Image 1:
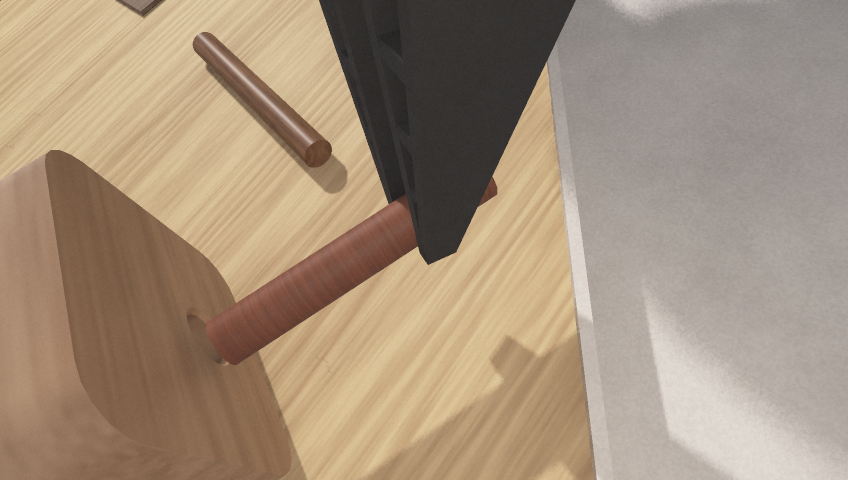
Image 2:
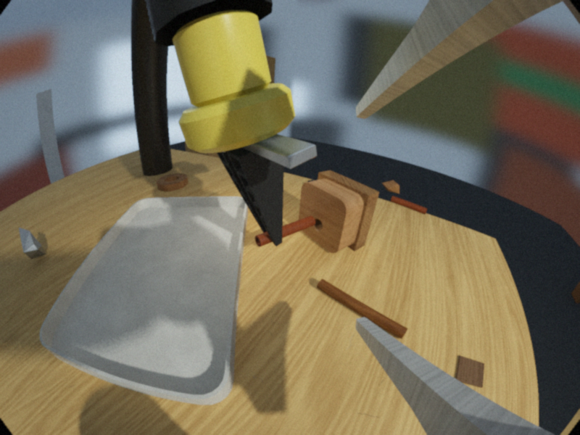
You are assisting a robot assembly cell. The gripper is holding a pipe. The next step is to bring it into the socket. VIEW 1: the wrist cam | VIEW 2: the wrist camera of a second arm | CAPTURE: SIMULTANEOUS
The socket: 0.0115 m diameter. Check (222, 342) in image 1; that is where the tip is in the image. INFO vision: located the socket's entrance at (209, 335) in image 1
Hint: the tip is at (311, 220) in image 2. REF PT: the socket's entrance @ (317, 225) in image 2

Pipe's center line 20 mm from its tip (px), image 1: (311, 285)
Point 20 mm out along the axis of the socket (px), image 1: (294, 282)
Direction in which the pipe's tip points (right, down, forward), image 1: [-0.84, 0.55, -0.06]
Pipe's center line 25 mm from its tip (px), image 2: (291, 228)
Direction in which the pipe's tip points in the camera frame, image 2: [0.79, -0.27, 0.55]
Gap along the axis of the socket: 3.6 mm
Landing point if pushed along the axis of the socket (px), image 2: (314, 219)
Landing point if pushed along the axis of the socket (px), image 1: (206, 352)
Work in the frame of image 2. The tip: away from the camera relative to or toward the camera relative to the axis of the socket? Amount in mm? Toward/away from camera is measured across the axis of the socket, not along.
2.0 mm away
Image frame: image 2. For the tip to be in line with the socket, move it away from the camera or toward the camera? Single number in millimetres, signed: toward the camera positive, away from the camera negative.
2.0
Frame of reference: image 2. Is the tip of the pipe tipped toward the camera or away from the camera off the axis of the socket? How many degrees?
1° away
